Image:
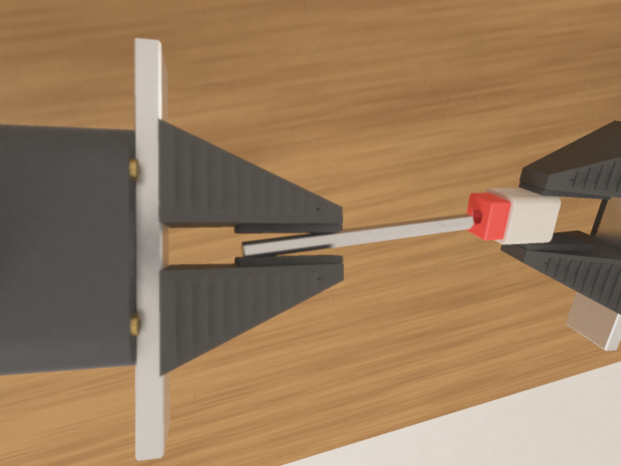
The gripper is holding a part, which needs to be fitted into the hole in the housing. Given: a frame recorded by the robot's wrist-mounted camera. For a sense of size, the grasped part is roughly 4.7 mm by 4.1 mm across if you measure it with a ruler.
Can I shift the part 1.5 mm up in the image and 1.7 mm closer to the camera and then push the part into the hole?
No. That move goes the wrong way. Tilt the part's rear end 5 degrees up in the image and 3 degrees farther from the camera, pivoting on its tip. Roll it 24 degrees clockwise, as seen from its rear end. Move the part 1.5 mm up in the image and 1.7 mm farther from the camera. Then slide it straight in.

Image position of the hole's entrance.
(476, 216)

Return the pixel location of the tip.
(469, 221)

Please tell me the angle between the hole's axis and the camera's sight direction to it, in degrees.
53

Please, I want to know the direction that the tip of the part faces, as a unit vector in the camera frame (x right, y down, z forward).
[0.94, -0.12, 0.31]

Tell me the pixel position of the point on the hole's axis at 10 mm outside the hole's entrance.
(448, 216)

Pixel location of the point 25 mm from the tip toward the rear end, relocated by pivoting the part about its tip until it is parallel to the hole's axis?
(395, 223)

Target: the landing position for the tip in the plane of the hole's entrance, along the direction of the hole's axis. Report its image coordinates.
(480, 220)
